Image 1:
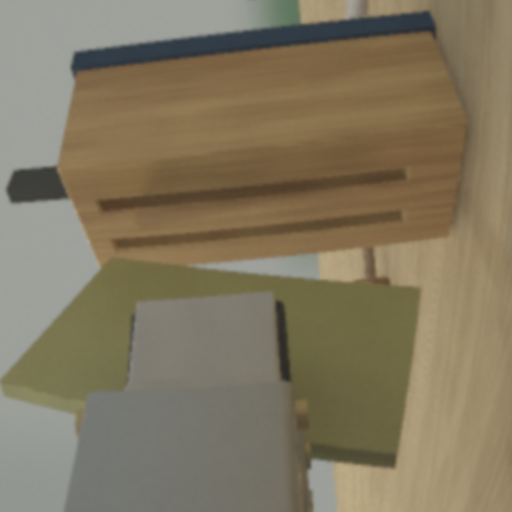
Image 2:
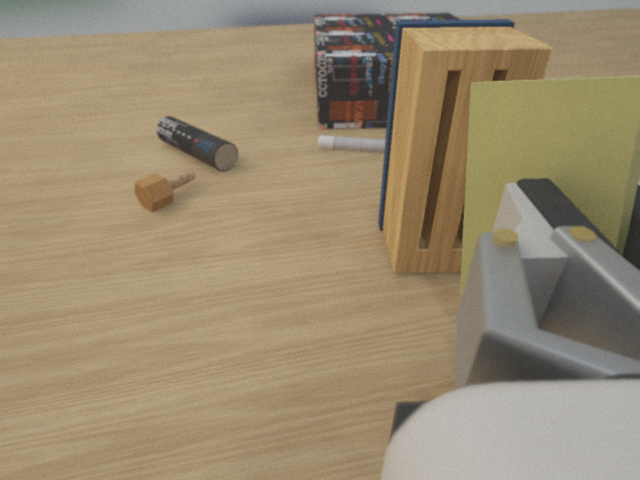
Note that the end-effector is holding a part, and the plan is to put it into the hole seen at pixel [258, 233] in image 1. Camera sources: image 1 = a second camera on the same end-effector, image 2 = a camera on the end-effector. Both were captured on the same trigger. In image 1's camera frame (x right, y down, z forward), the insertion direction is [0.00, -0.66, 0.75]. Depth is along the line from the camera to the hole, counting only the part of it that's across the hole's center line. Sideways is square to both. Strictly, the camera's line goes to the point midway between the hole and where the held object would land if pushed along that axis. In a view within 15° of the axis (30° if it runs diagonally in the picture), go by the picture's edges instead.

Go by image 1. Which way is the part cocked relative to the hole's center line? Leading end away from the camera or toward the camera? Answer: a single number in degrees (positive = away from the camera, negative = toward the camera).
24

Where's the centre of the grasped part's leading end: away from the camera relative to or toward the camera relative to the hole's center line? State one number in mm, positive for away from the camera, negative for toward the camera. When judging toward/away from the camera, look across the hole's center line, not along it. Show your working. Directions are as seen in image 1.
Image 1: leading end at (258, 280), hole at (258, 233)
Image 2: leading end at (469, 196), hole at (437, 172)
Let g be the gap along the axis, d the offset away from image 1's camera, and s the offset to the right in image 1
s ≈ -0.7 mm
In image 1 it looks 10.2 mm out along the axis: 0.78 g + 0.62 d = 10.2
In image 2 it looks 11.6 mm out along the axis: 0.53 g - 0.49 d + 0.7 s = 11.6
Solving: g = 17.6 mm, d = -5.7 mm
Final answer: -5.7

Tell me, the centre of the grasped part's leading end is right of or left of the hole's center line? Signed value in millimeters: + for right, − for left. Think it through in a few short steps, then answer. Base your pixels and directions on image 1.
Leading end at (258, 280), hole at (258, 233)
Gap along the axis ≈ 17.5 mm
Pushed straight in, it lands at (254, 217)
Its miss has a component of 3.2 px left
Scale that way ≈ 4.3 px/mm
Offset = 3.2 / 4.3 = 0.7 mm
Final answer: -0.7
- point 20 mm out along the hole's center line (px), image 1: (263, 304)
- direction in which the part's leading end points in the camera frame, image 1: [0.33, -0.31, 0.89]
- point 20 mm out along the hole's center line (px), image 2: (452, 202)
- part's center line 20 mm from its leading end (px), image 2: (520, 211)
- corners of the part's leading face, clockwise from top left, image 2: (470, 82), (480, 81), (467, 290), (459, 293)
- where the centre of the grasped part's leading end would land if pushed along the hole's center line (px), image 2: (453, 171)
